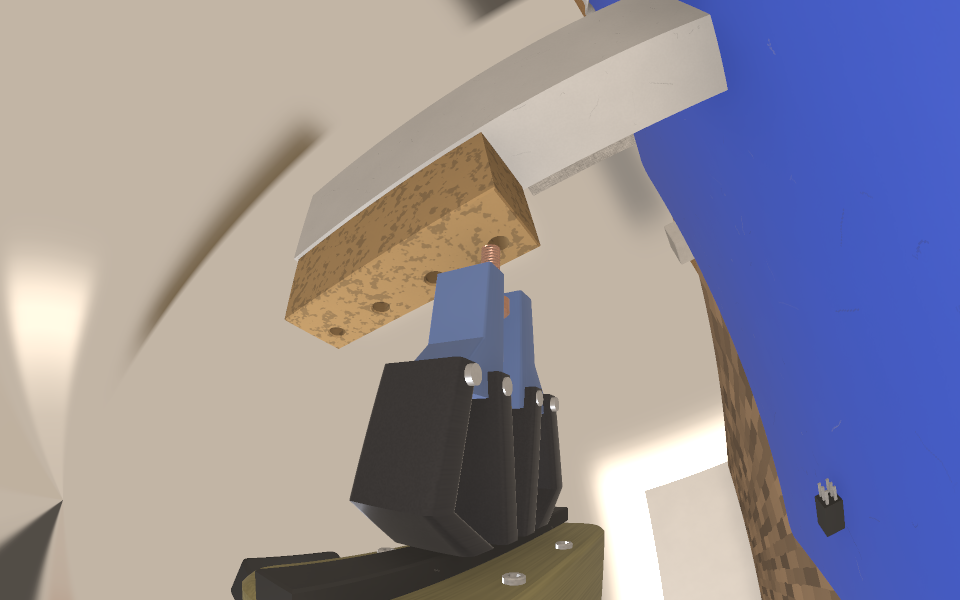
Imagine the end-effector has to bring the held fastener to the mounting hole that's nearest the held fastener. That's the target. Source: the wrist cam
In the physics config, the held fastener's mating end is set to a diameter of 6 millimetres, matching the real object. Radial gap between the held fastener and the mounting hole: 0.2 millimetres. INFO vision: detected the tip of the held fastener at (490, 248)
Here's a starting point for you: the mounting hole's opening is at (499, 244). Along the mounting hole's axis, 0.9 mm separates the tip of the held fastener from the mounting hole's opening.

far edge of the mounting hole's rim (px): (500, 251)
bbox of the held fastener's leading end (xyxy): [481, 243, 500, 253]
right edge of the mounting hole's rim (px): (509, 242)
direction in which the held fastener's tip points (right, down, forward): [0.03, -0.92, 0.39]
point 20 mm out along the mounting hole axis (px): (509, 295)
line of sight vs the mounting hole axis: 45°
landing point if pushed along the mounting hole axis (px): (490, 246)

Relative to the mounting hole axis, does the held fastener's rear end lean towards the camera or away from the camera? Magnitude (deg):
away, 13°

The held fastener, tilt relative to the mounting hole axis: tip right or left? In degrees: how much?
right, 10°
